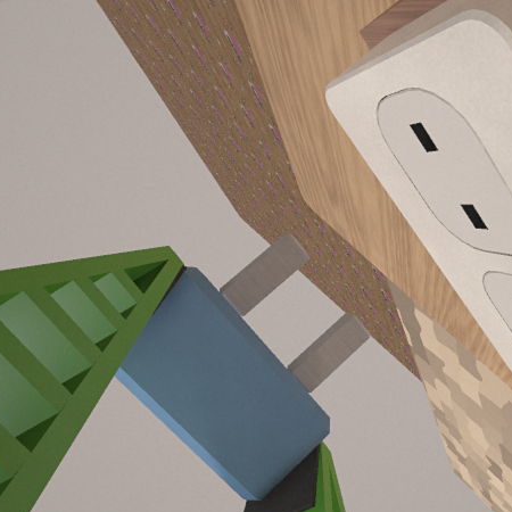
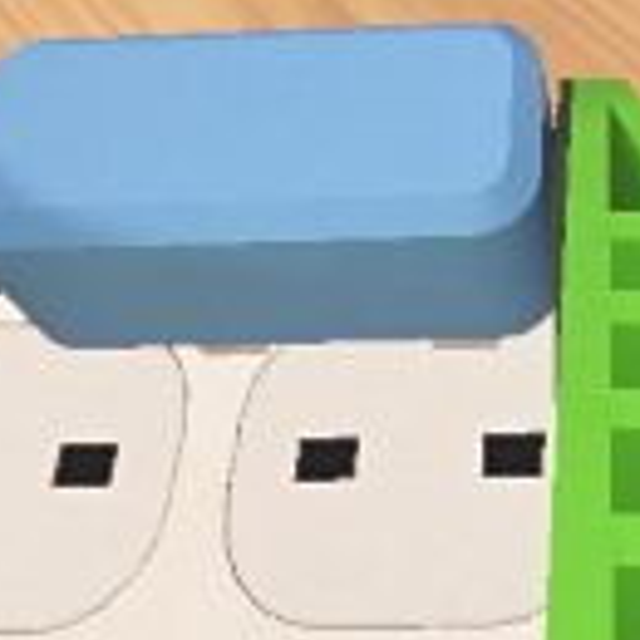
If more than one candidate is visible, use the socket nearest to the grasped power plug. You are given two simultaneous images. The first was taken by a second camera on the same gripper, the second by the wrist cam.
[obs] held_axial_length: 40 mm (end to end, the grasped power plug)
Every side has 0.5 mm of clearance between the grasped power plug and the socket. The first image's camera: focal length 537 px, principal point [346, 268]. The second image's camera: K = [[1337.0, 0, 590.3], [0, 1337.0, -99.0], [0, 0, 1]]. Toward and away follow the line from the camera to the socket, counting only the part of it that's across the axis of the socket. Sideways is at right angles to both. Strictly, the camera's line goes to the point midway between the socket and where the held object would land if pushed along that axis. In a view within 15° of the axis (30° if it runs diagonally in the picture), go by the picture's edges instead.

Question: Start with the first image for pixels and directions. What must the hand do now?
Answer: It's lined up and straight, so guide it straight in.
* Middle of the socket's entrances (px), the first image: [449, 178]
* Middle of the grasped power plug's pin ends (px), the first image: [330, 285]
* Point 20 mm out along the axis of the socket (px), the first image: [386, 236]
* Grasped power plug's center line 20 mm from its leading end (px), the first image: [256, 350]
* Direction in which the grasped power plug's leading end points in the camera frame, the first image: [0.73, -0.65, 0.22]
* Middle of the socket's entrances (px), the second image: [419, 456]
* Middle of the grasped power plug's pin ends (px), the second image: [354, 334]
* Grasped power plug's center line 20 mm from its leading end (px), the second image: [304, 240]
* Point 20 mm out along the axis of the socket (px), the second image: [385, 395]
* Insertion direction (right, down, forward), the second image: [0.08, 0.64, 0.76]
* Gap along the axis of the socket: 36.2 mm
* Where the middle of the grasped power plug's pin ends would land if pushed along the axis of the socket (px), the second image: [422, 456]
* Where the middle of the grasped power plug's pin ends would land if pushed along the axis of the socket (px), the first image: [449, 177]
